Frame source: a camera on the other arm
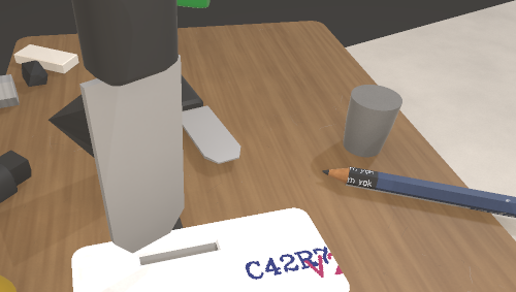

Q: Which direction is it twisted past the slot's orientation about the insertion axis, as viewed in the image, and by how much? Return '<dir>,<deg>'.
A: counterclockwise,23.0
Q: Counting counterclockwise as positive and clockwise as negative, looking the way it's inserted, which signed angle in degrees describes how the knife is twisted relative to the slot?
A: 23.0°
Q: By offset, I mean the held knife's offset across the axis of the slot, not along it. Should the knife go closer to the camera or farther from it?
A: Farther
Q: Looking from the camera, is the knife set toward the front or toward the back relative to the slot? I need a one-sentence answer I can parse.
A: It is set toward the front.
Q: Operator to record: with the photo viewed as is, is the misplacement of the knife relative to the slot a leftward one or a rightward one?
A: Leftward
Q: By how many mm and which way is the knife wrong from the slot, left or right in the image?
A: 8.0 mm left
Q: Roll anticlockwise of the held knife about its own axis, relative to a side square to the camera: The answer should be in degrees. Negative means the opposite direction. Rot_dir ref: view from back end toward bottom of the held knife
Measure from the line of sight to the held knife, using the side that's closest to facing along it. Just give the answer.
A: +28.0
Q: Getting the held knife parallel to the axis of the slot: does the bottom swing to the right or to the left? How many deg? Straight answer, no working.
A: 0.4° right
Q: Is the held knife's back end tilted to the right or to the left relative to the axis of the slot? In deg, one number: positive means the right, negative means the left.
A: +0.4
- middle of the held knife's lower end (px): (150, 242)
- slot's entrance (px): (179, 252)
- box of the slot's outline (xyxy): [139, 240, 218, 264]
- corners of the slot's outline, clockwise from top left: (139, 255), (215, 240), (218, 248), (140, 264)
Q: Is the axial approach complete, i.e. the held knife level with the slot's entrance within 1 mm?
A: no
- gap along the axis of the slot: 7.6 mm
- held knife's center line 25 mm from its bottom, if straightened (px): (143, 176)
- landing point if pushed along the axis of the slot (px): (152, 258)
